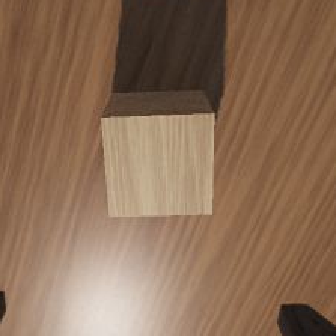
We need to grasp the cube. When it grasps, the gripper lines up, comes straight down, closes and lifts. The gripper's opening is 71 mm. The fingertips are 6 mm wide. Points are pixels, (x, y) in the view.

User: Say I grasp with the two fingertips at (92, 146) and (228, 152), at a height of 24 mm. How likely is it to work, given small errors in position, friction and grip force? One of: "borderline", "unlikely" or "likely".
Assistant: likely
